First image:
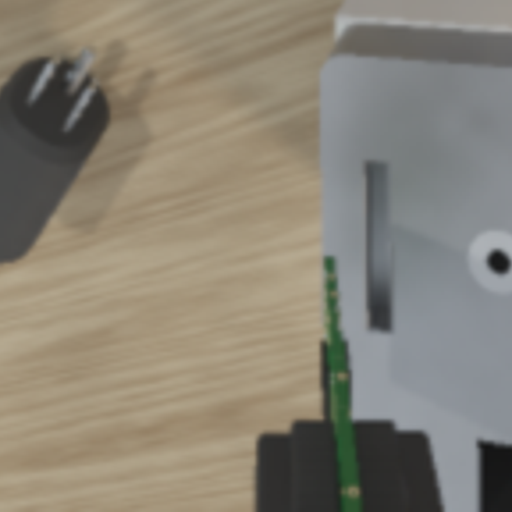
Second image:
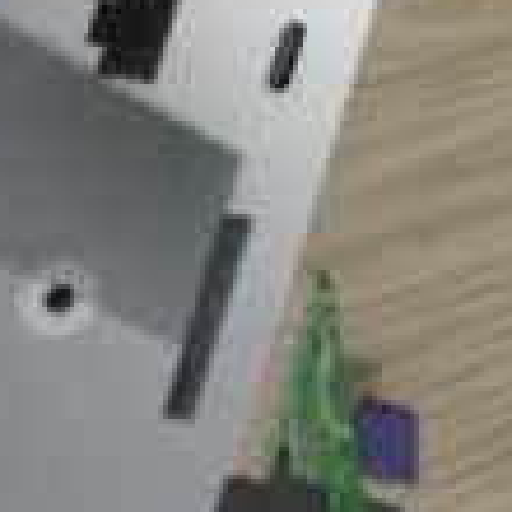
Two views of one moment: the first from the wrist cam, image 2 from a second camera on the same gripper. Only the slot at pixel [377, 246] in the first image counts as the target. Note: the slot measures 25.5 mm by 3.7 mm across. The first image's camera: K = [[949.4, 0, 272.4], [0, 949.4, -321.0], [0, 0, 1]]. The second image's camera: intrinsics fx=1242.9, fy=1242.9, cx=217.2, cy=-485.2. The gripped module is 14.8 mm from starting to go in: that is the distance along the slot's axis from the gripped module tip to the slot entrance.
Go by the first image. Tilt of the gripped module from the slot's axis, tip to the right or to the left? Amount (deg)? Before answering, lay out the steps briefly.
Tip at (330, 337)
20 mm back along its center line: (339, 451)
If it were straight, that would be at (299, 444)
The difference has a component of 41.4 px to the right
At about 8.76 px/mm, that's 41.4 / 8.76 = 4.7 mm
Its rear end leans asin(4.7 / 20) = 14° that way, so its tip points to the left
=> 14° left

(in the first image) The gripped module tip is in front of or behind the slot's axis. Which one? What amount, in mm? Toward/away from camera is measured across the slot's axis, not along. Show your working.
The first image: tip at (330, 337), slot at (377, 246)
The second image: tip at (292, 375), slot at (207, 318)
Let g be the gap along the axis, d the offset away from the first image's camera, and s the offset to the right in the first image
s ≈ -3.2 mm
In the first image it looks 12.8 mm out along the axis: 0.49 g + 0.87 d + 0.02 s = 12.8
In the second image it looks 7.9 mm out along the axis: 0.63 g - 0.52 d - 0.57 s = 7.9
Solving: g = 14.9 mm, d = 6.4 mm
=> 6.4 mm behind

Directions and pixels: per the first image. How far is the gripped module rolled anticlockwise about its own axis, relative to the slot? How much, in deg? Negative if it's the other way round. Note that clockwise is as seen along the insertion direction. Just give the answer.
0

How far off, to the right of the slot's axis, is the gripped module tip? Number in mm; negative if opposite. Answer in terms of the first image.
-3.2
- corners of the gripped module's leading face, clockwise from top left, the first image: (323, 254), (334, 254), (336, 421), (325, 421)
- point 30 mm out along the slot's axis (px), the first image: (345, 378)
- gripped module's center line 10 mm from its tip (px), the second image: (298, 443)
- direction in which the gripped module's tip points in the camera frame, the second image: [0.00, 0.01, 1.00]
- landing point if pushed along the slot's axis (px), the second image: (258, 281)
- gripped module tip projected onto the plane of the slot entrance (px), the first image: (347, 277)
